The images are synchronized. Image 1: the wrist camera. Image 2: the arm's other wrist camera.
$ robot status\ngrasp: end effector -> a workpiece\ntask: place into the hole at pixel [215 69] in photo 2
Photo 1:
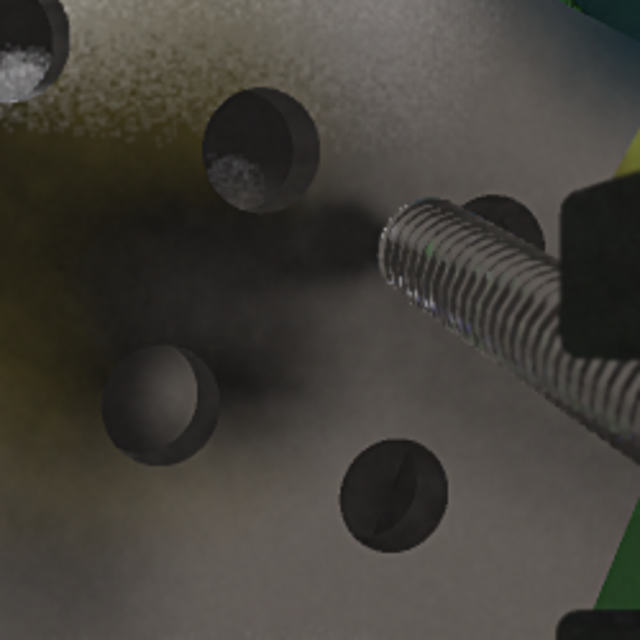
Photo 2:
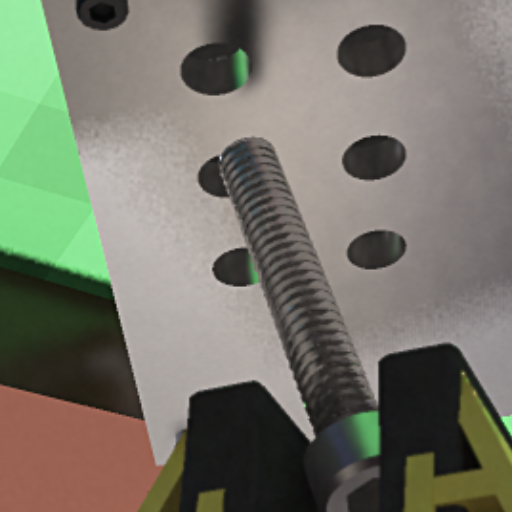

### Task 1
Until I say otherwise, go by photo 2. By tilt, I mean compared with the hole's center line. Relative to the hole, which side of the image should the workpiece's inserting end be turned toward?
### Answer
Right

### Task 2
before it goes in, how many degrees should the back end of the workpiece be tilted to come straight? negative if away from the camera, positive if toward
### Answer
-4°

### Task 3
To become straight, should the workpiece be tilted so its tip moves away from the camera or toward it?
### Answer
It should be tilted so its tip moves toward the camera.

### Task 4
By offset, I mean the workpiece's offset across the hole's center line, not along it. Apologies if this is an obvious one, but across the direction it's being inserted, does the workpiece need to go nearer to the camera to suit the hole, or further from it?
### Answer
nearer

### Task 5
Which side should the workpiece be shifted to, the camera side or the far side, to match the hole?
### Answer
The camera side, 6.5 mm.

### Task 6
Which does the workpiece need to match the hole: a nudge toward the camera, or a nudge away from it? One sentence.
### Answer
It needs a nudge toward the camera.

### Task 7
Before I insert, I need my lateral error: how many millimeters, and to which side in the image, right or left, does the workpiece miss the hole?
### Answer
1.9 mm, right

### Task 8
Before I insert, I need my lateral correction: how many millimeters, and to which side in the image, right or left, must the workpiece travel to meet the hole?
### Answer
1.9 mm, left
